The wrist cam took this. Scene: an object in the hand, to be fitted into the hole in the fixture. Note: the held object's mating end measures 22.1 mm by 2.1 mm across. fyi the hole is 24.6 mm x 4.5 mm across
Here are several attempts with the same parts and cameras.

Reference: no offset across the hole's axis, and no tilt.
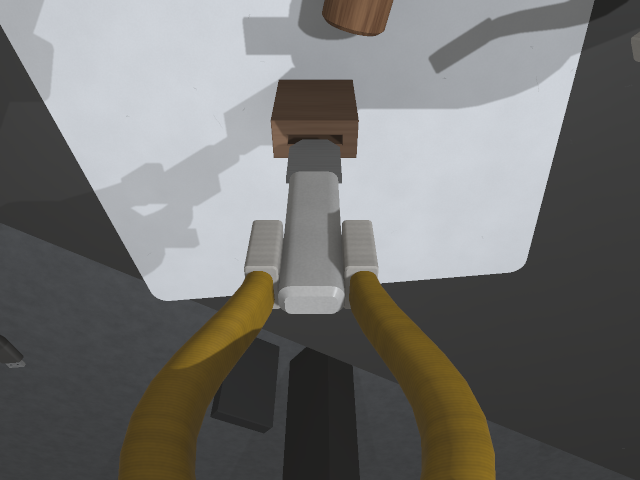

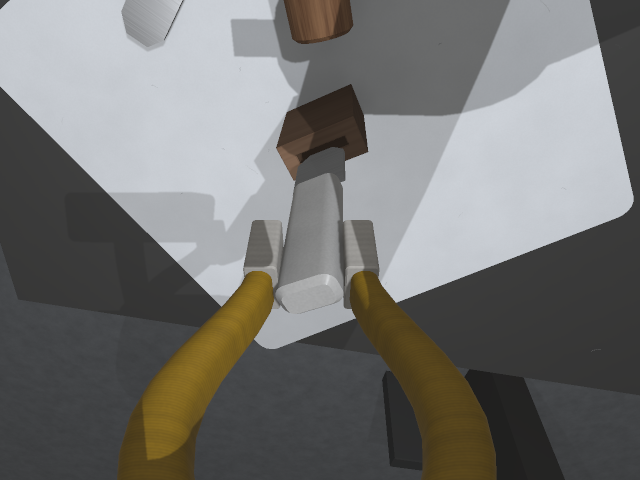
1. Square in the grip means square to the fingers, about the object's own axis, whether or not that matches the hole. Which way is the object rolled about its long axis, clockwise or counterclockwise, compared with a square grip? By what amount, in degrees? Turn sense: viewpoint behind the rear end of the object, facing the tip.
counterclockwise, 24.2°

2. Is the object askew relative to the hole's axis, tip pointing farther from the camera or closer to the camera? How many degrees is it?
0.0°
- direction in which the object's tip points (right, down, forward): [0.04, -0.58, 0.81]
